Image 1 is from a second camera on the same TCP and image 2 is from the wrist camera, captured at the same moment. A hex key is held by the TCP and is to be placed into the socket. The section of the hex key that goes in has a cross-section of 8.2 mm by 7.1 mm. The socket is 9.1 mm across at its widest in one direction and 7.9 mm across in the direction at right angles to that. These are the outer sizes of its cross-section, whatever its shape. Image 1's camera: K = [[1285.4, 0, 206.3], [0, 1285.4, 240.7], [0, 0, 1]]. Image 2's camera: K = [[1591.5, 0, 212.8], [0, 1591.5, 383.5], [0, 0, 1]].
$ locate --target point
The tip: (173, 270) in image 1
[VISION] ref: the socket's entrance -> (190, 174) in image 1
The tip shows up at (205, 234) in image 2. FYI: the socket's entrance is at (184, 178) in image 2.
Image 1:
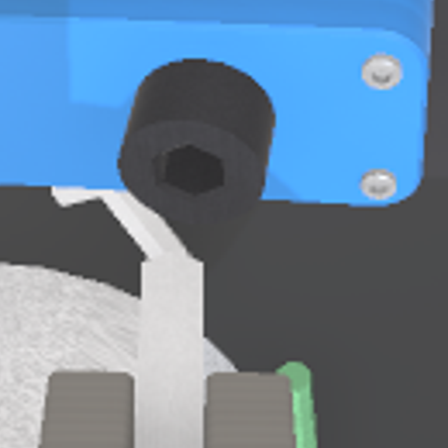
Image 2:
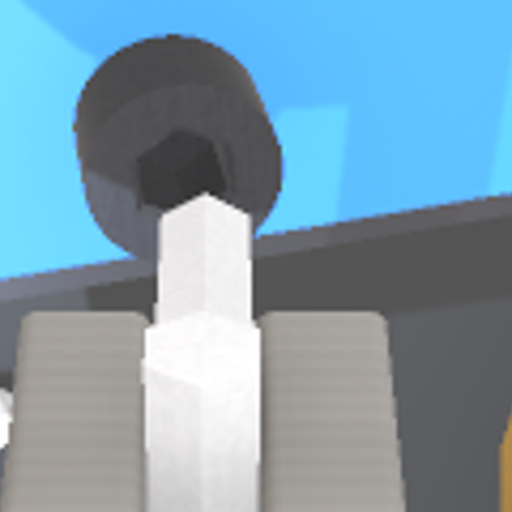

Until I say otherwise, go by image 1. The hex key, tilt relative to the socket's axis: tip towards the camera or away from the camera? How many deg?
2 degrees away
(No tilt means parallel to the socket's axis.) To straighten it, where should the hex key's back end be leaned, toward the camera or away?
It should be leaned away from the camera.
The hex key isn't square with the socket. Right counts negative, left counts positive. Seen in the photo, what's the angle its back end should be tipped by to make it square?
9°
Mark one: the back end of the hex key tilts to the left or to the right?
right
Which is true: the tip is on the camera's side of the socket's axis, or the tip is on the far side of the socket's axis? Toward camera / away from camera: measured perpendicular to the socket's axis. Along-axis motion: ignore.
far side
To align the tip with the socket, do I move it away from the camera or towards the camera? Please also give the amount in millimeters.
2.0 mm towards
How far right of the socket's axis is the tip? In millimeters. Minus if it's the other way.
0.5
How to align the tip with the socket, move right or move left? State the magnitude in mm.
0.5 mm left
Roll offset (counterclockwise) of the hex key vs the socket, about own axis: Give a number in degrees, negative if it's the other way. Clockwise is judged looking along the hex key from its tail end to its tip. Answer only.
-6
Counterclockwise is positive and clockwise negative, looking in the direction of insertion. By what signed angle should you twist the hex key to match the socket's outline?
+6°
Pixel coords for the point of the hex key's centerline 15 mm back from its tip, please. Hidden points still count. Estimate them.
(170, 376)
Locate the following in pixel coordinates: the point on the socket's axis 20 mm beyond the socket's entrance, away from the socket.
(161, 302)
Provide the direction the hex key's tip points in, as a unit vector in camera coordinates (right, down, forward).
[0.00, -0.75, 0.66]
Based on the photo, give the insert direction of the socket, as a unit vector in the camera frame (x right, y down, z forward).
[0.15, -0.75, 0.64]
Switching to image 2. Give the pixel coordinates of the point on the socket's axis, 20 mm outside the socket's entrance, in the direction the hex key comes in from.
(219, 294)
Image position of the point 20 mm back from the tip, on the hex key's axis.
(204, 377)
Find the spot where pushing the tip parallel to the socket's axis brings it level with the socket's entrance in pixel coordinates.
(182, 158)
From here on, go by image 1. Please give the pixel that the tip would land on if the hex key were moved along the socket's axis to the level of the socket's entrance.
(192, 185)
